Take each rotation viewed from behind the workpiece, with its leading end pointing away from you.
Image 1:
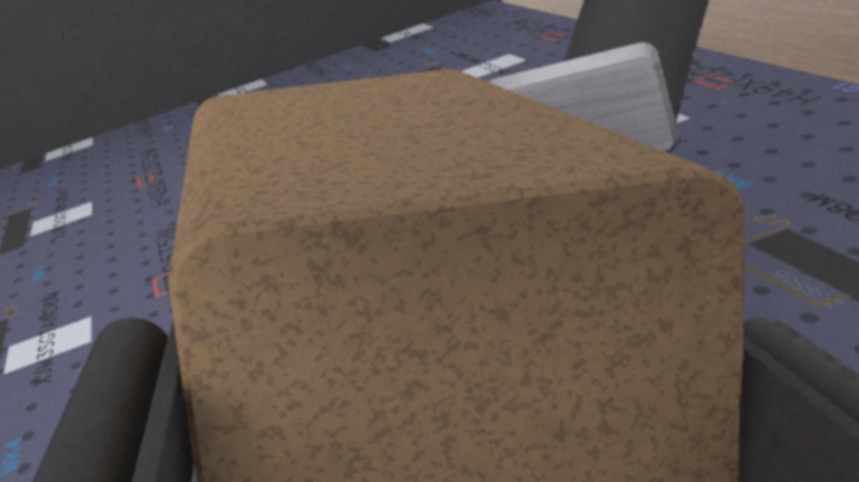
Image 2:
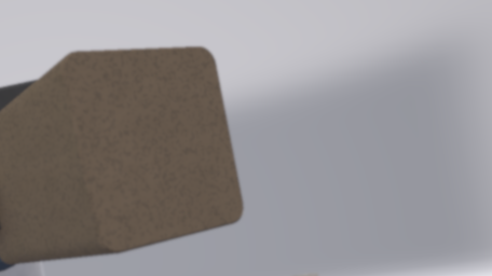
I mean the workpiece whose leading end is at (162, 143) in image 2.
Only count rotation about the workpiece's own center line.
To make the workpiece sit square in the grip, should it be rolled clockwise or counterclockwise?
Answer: Clockwise
